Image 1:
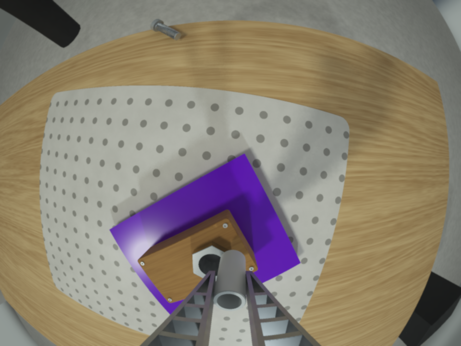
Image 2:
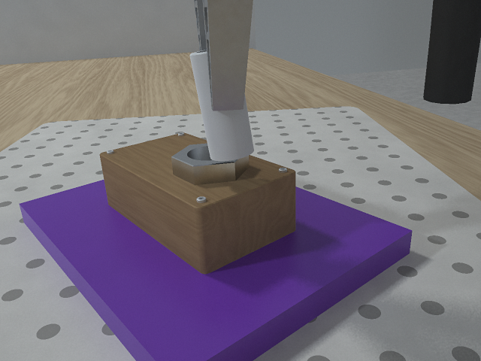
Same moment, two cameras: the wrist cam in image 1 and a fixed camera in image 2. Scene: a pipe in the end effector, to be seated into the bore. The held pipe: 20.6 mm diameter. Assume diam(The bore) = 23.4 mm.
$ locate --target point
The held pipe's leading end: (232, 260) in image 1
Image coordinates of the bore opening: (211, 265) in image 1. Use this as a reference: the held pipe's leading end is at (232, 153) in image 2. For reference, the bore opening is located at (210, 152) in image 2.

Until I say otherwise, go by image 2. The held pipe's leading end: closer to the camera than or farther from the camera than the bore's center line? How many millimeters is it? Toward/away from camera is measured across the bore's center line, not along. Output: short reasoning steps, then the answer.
Image 2: tip at (232, 153), bore at (210, 152)
Image 1: tip at (232, 260), bore at (211, 265)
Let g be the gap along the axis, d the offset away from image 2's camera, and s the offset to the right in image 2
s ≈ 10.5 mm
In image 2 it looks -1.1 mm out along the axis: 0.95 g + 0.31 d - 0.01 s = -1.1
In image 1 it looks 16.1 mm across the axis (right is positive): -1.0 d - 0.06 s = 16.1
Solving: g = 4.4 mm, d = -16.7 mm
Final answer: Closer, 16.7 mm
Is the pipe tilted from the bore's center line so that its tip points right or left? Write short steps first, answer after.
Tip at (232, 153)
10 mm back along its center line: (228, 132)
If it were straight, that would be at (231, 132)
The difference has a component of 2.6 px left
At about 2.19 px/mm, that's 2.6 / 2.19 = 1.2 mm
Its back end leans asin(1.2 / 10) = 7° that way, so its tip points right
Final answer: Right
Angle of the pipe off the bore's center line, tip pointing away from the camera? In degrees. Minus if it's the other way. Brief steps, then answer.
Tip at (232, 153)
10 mm back along its center line: (228, 132)
If it were straight, that would be at (231, 132)
The difference has a component of 0.3 px farther from the camera
At about 0.61 px/mm, that's 0.3 / 0.61 = 0.5 mm
Its back end leans asin(0.5 / 10) = 3° that way, so its tip points closer to the camera
Final answer: -3
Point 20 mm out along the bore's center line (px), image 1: (209, 278)
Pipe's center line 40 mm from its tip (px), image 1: (230, 294)
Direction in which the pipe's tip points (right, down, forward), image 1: [0.06, -0.15, 0.99]
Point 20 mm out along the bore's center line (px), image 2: (207, 113)
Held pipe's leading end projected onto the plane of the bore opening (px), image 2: (232, 162)
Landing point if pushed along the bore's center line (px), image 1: (232, 257)
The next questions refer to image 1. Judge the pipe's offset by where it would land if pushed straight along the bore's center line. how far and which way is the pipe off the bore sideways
17.2 mm right
